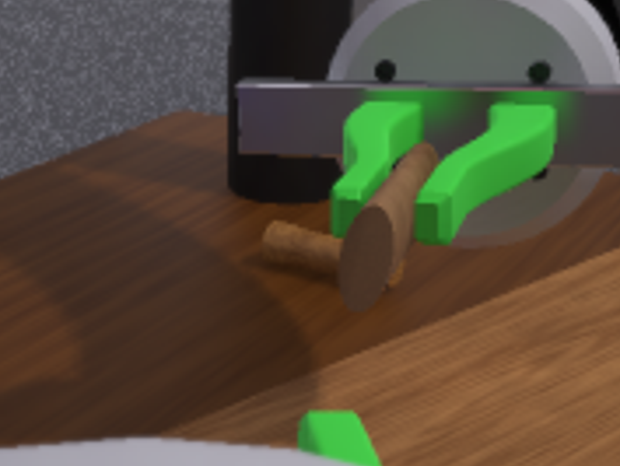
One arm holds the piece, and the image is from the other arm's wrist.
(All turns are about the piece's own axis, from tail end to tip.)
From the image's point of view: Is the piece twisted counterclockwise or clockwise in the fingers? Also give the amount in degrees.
12.5° clockwise

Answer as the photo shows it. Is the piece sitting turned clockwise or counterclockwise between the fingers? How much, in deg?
12.5° clockwise

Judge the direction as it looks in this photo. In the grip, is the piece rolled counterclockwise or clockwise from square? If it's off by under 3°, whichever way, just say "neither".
Clockwise

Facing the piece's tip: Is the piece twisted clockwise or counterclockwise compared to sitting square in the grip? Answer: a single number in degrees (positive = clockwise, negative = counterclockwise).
+12.5
